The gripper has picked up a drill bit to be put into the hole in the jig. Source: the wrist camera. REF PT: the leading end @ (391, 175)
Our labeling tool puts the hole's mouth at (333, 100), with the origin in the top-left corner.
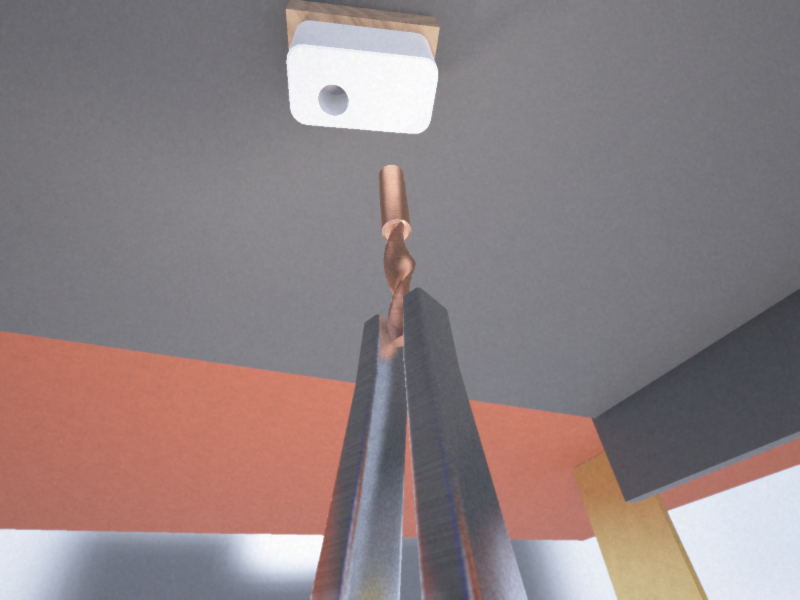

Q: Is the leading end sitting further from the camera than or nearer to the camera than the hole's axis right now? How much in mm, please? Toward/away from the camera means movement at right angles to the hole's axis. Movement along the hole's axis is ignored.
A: Further, 26.7 mm
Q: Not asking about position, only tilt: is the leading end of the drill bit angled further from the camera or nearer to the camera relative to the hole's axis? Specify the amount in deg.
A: 0 degrees
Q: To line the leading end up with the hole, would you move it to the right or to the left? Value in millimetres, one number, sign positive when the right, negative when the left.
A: -27.7
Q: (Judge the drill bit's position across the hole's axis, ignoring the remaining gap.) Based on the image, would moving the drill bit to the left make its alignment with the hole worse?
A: No
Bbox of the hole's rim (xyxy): [318, 84, 348, 115]
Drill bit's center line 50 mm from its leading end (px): (397, 239)
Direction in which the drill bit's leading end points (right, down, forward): [-0.07, -0.74, 0.67]
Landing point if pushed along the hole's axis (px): (388, 153)
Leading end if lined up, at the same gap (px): (331, 120)
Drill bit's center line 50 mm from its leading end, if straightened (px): (397, 239)
